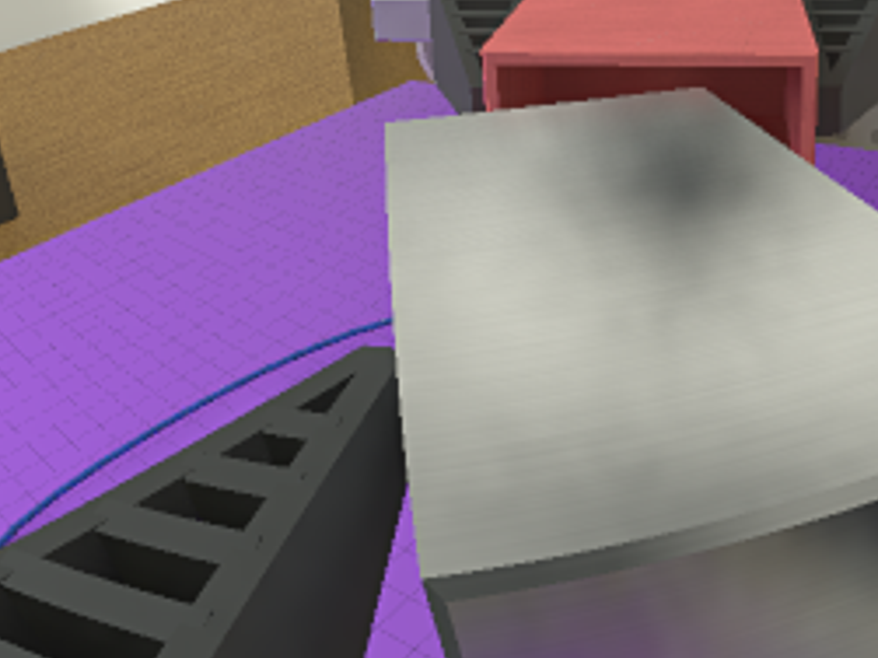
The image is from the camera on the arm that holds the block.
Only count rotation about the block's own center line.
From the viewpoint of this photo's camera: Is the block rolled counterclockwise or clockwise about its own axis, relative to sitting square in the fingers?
counterclockwise
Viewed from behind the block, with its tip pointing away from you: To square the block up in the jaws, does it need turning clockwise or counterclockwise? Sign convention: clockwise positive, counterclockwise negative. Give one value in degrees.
2
